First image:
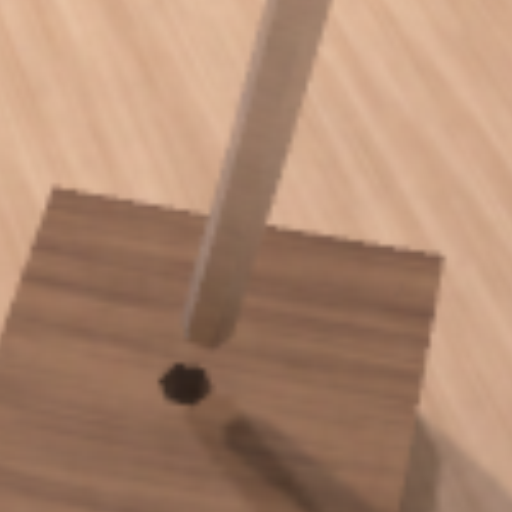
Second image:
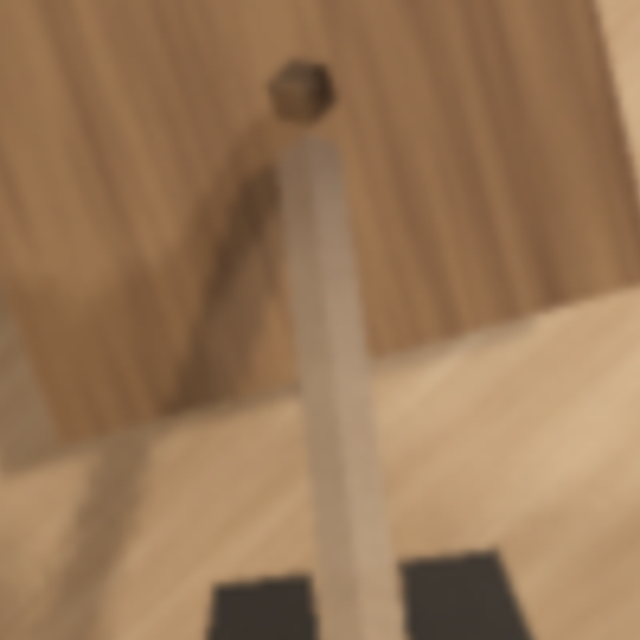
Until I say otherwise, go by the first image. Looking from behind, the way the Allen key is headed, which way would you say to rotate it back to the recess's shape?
Counterclockwise.
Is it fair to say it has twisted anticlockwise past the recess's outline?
No
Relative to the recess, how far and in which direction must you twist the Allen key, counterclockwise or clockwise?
Twist it 10° counterclockwise.
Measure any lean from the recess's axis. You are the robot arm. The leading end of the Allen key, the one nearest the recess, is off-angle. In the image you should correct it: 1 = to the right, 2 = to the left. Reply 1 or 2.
1
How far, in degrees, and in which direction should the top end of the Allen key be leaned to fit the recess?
7° to the left
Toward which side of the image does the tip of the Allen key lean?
Left
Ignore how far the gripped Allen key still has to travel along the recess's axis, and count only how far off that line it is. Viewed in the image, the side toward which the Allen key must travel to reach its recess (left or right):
Left
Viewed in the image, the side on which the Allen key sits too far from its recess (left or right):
Right
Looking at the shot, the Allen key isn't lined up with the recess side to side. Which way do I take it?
Left
